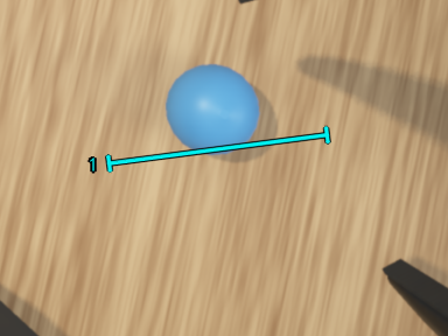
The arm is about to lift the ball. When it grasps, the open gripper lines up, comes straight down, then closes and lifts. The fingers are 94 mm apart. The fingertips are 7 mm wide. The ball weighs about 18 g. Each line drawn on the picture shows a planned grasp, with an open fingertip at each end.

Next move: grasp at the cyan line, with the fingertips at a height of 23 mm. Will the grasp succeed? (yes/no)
no
